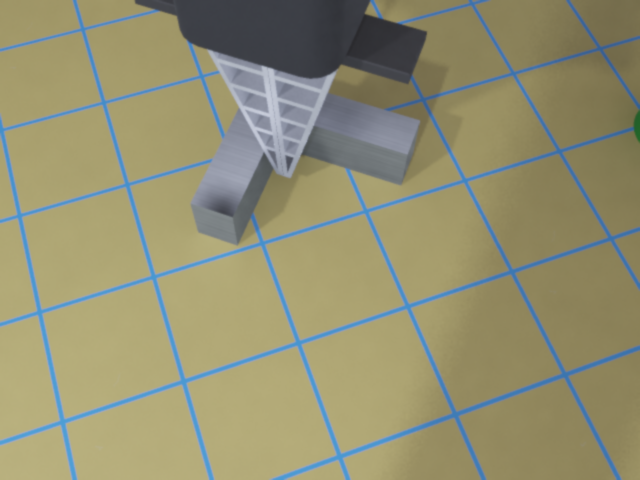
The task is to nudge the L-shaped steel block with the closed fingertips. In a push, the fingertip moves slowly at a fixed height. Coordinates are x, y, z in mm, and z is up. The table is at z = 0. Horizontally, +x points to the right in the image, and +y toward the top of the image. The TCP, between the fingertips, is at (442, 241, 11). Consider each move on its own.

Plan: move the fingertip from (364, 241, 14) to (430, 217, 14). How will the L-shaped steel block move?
It slides, and turns counterclockwise by about 30° (seen from above).

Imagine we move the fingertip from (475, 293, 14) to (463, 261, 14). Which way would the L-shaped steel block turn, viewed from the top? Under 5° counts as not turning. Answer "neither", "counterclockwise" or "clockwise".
clockwise

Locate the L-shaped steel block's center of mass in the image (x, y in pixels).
(293, 147)

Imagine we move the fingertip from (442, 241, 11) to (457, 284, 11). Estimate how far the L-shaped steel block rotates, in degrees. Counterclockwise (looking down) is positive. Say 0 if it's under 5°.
0

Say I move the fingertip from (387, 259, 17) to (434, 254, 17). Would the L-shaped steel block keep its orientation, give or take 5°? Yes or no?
Yes

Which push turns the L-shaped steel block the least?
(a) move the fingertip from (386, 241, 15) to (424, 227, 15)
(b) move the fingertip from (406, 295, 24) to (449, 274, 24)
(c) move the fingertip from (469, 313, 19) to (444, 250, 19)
(c)
